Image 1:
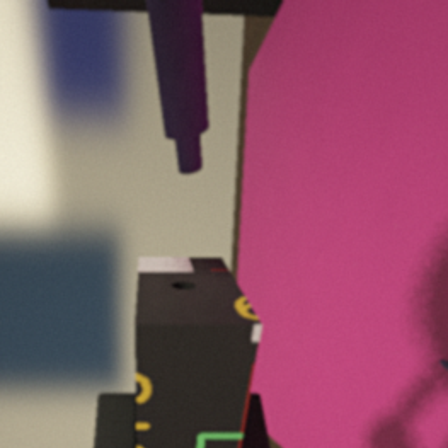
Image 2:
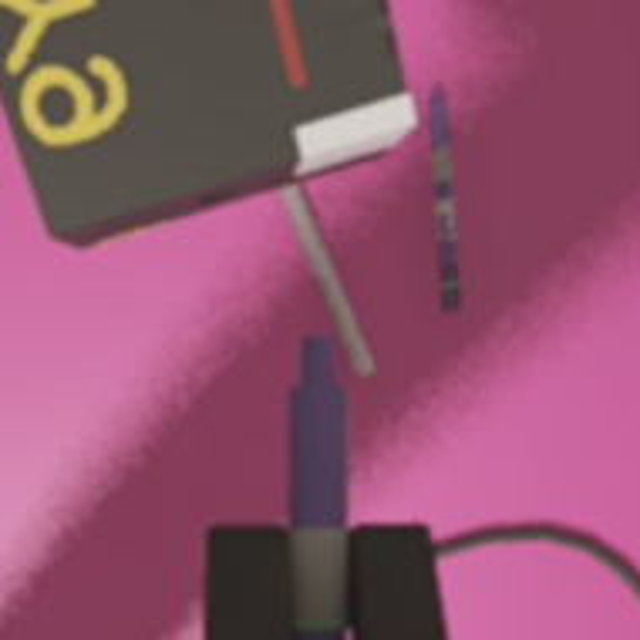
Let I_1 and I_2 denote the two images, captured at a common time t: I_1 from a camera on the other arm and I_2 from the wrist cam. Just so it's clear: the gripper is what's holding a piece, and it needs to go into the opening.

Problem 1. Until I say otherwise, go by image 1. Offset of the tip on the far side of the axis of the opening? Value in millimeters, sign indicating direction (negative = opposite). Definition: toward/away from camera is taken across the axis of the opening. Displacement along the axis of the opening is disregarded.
+6

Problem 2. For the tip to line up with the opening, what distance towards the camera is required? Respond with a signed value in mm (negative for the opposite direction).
+6

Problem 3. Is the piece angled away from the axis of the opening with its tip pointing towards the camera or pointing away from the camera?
away

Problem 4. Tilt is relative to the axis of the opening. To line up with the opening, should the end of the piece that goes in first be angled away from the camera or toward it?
toward

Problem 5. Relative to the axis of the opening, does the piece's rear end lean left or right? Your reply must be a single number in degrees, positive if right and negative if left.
-9

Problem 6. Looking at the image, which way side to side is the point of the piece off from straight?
Right
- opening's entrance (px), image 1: (183, 285)
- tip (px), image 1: (190, 169)
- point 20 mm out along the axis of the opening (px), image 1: (192, 123)
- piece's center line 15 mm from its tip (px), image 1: (176, 25)
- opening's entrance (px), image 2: (218, 196)
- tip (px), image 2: (317, 338)
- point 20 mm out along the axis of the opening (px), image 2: (278, 406)
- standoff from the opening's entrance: 15 mm
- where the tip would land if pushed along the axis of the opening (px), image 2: (275, 179)
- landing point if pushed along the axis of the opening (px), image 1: (185, 275)

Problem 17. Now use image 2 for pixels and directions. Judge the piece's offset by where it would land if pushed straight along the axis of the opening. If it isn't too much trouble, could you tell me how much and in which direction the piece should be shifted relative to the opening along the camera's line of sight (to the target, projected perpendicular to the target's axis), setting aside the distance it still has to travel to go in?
1 mm toward the camera

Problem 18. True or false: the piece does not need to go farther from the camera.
True
